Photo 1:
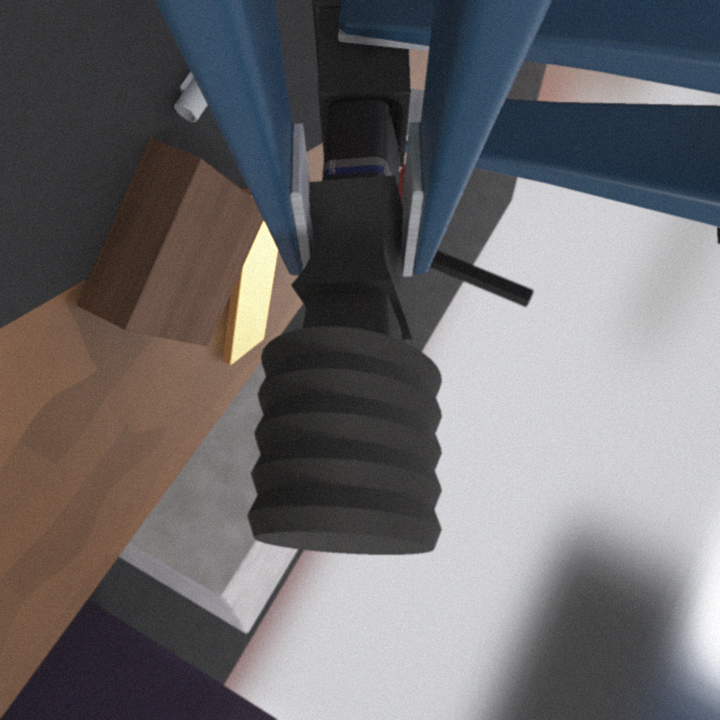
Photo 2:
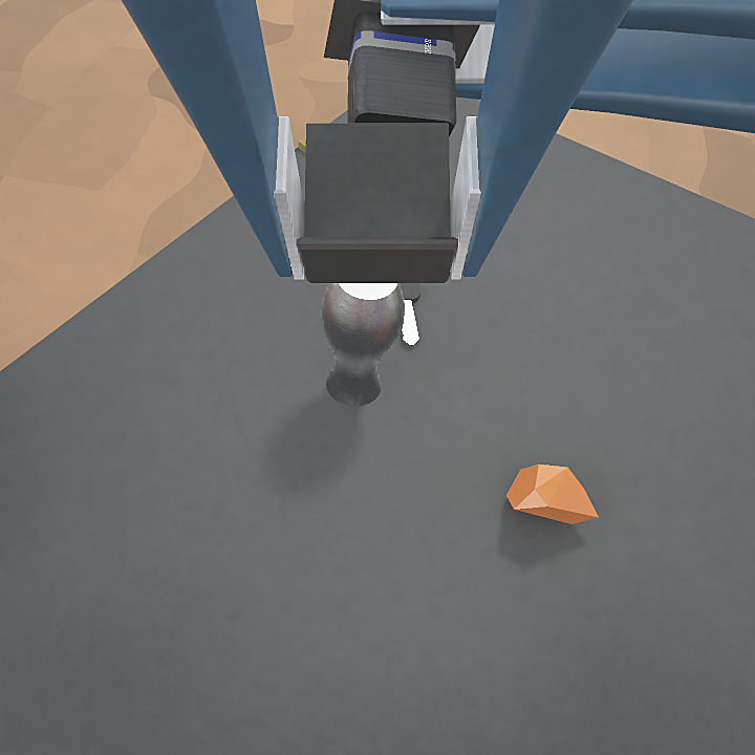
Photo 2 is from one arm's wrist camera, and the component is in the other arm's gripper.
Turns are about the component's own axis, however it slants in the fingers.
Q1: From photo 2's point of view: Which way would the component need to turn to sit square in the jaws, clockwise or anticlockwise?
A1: anticlockwise

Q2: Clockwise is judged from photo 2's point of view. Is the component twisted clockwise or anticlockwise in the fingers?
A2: clockwise
